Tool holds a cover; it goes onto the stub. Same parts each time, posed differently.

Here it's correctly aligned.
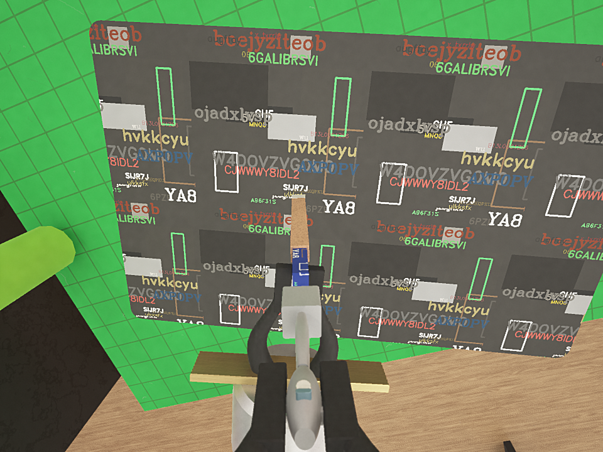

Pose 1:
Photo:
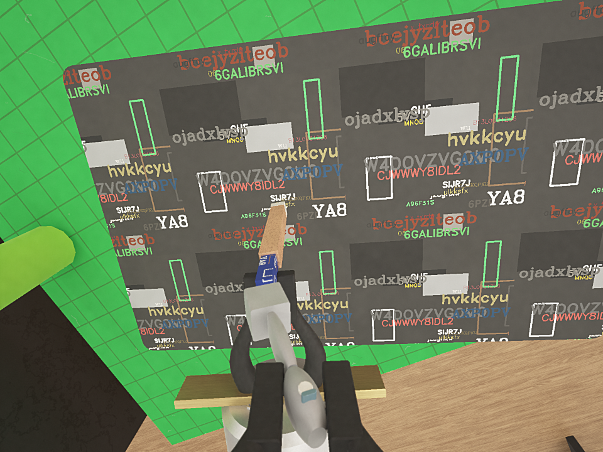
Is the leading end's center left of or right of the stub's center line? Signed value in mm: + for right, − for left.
0
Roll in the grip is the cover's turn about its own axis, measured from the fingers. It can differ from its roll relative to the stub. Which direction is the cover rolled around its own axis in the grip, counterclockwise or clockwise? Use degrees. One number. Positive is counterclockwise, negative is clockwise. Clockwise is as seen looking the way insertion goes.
-1
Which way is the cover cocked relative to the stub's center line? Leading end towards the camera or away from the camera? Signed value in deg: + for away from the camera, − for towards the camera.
-2
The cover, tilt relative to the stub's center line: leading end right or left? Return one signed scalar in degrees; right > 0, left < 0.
-20
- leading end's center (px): x=262, y=299
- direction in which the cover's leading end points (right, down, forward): [-0.33, -0.41, 0.85]

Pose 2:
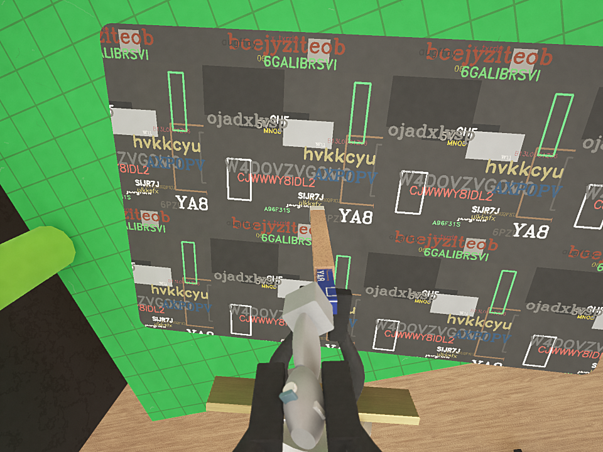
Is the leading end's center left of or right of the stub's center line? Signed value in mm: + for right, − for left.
-9
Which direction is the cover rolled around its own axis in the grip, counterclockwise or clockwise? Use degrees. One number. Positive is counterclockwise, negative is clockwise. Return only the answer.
+30
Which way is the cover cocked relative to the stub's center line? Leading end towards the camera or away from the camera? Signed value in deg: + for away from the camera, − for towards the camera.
0
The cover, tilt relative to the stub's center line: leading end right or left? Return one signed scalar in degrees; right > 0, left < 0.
+3
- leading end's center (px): x=308, y=301
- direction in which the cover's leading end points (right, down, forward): [0.04, -0.38, 0.93]

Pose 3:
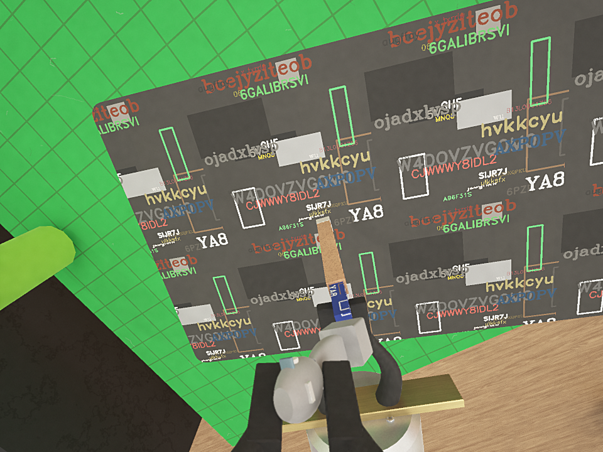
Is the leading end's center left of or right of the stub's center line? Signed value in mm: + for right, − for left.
+2
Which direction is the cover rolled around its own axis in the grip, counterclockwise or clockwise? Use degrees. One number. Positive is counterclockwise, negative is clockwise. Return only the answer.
+14
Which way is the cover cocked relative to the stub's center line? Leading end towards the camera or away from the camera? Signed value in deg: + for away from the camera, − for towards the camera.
+28
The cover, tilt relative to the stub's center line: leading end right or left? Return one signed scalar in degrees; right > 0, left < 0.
+20
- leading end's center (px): x=351, y=337
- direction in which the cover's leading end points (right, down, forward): [0.42, 0.01, 0.91]

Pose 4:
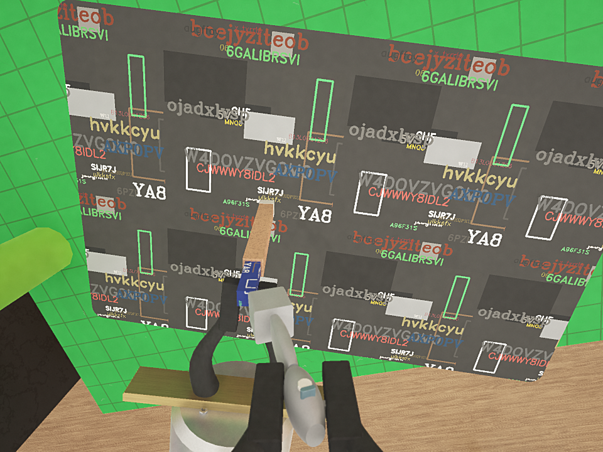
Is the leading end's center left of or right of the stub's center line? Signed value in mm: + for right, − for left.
+10
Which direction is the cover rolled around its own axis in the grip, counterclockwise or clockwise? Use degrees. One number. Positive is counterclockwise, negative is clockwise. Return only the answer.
-1
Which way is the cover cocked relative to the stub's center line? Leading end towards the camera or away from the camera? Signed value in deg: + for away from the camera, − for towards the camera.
+4
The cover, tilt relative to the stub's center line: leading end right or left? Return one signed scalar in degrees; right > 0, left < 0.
-16
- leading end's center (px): x=266, y=304
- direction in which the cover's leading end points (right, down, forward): [-0.30, -0.36, 0.89]

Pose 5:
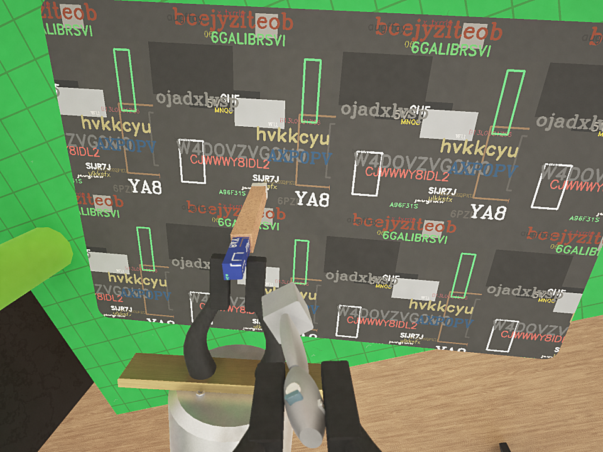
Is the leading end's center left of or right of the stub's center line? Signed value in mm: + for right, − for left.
+27
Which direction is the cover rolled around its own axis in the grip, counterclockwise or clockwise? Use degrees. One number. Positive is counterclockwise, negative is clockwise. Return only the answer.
+24
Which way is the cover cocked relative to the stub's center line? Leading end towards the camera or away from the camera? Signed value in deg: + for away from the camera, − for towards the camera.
+2
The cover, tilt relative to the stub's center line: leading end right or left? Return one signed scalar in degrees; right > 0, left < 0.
-8
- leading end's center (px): x=284, y=302
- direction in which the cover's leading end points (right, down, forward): [-0.16, -0.37, 0.92]
